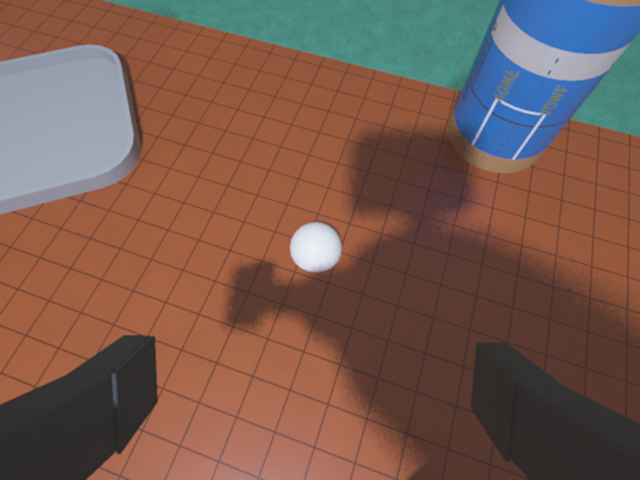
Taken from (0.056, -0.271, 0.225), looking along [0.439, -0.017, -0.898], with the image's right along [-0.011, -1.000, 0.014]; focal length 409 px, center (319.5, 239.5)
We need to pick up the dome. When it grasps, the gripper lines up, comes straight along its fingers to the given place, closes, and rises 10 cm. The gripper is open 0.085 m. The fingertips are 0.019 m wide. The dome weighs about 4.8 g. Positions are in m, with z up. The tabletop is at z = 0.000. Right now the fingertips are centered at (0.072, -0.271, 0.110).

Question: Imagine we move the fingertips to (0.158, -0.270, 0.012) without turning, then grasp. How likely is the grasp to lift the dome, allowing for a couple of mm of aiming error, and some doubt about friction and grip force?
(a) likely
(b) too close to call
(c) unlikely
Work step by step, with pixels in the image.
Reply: Open fingertips: (238, 241) and (385, 244)
Their height above the table: 0.012 m
Way in: clear.
The fingers overlap it by 0.004 m from their tips.
They meet a corner or a slope.
That's too steep for friction to hold.
Answer: c
